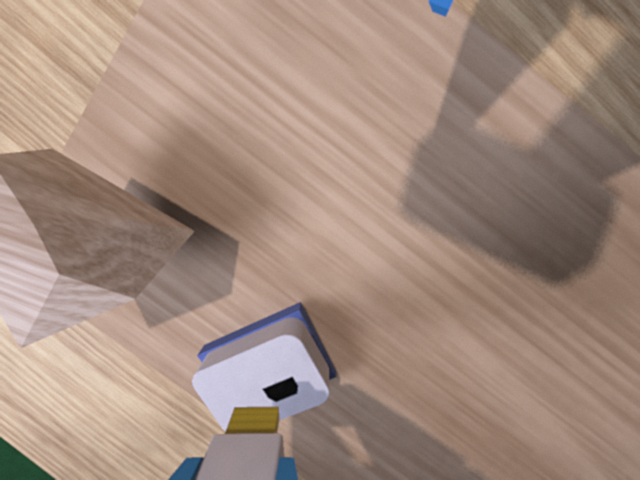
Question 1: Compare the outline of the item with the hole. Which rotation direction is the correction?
Counterclockwise
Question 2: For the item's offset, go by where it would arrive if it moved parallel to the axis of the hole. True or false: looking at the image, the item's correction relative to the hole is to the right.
True
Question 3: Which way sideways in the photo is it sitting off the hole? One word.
left
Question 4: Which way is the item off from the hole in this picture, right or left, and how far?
Left, 7 mm
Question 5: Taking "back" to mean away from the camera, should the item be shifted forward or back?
back
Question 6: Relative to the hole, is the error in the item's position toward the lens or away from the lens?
Toward the lens
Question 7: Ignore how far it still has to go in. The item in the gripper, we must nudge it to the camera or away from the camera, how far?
Away from the camera, 13 mm.
